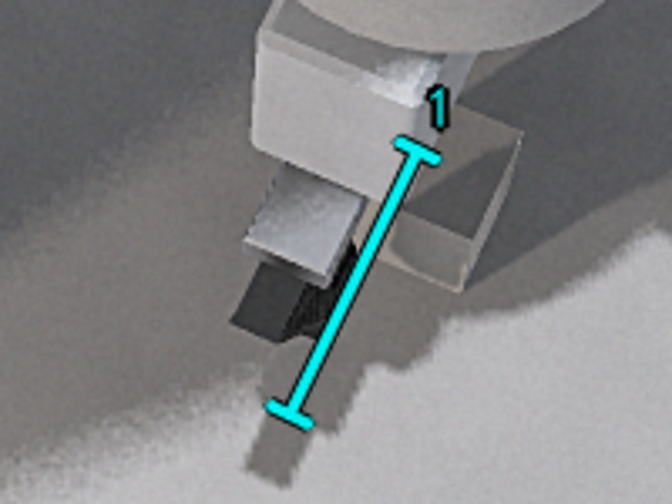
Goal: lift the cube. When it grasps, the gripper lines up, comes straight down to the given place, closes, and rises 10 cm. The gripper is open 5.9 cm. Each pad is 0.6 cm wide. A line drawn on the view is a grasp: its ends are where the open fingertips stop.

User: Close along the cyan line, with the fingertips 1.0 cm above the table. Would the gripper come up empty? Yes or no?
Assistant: Yes
